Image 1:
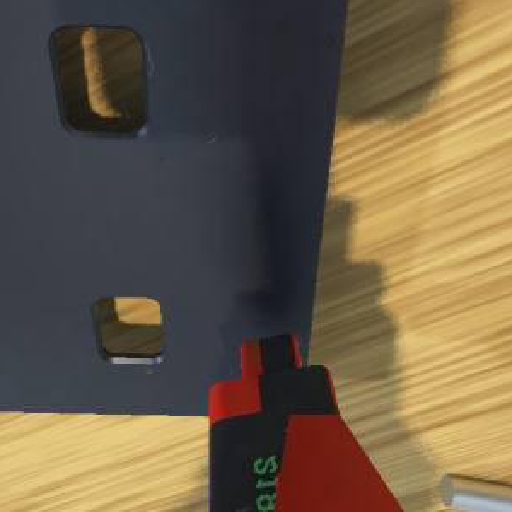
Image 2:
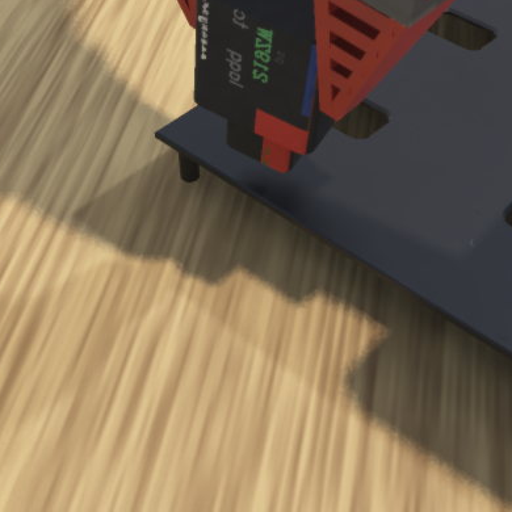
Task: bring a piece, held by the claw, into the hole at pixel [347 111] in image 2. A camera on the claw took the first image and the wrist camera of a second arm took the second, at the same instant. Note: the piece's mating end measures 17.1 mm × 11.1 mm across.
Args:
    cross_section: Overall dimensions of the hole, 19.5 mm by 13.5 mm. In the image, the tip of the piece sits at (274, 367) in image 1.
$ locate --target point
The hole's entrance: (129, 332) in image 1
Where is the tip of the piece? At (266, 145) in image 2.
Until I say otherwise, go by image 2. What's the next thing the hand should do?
Tilt the piece's back end 5° left and 8° away from the camera, pivoting on its tip. Twist it 13° clockwise, as seen from its back end. Move the piece 19.3 mm right and 23.4 mm away from the camera. Then slide it straight in.
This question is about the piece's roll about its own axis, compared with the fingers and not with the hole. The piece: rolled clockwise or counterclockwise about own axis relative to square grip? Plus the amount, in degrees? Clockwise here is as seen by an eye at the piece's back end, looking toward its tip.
counterclockwise, 12°
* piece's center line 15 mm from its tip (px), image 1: (282, 433)
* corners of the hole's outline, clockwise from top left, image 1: (92, 299), (159, 301), (163, 362), (102, 360)
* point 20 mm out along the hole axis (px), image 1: (112, 422)
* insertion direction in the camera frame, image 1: [0.02, -0.52, 0.85]
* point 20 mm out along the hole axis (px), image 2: (351, 46)
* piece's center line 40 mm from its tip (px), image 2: (282, 12)
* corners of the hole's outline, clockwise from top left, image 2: (301, 107), (334, 84), (393, 115), (361, 140)
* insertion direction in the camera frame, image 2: [-0.05, 0.72, 0.69]
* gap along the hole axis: 7.6 mm
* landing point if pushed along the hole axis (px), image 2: (266, 169)
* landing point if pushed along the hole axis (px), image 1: (273, 335)
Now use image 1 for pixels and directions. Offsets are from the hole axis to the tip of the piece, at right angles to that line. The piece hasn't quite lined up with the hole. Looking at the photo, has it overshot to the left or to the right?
It has overshot to the right.
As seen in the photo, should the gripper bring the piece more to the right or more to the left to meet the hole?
It should bring it more to the left.
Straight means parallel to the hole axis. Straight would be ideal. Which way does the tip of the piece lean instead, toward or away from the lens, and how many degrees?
Away from the lens, 9°
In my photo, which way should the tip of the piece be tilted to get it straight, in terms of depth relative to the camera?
Toward the camera
